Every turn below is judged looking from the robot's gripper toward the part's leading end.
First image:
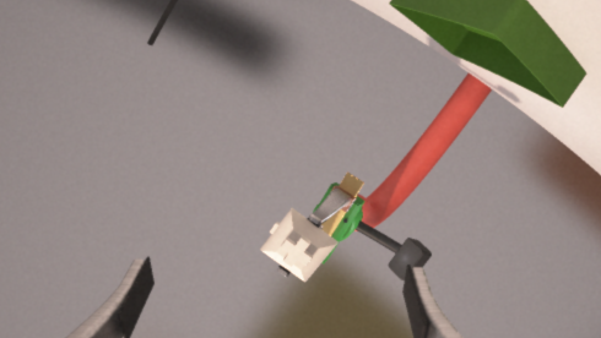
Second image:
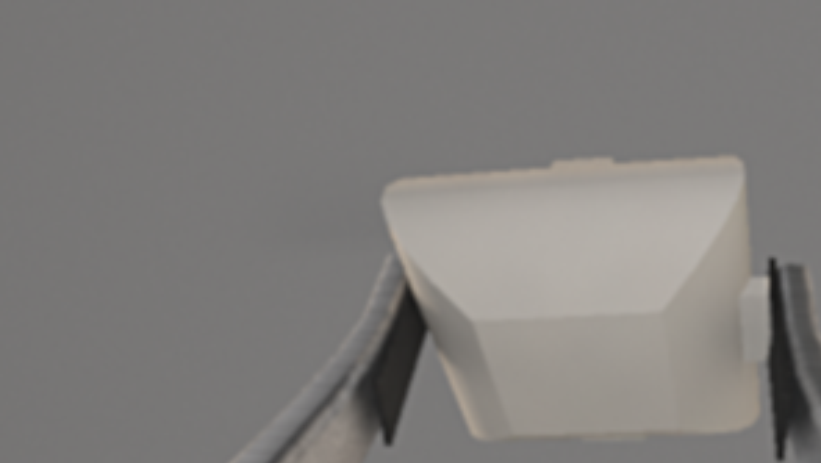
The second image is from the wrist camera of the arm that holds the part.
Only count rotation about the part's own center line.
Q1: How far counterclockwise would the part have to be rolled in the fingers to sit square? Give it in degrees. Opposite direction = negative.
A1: -7

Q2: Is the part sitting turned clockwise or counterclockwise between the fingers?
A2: counterclockwise
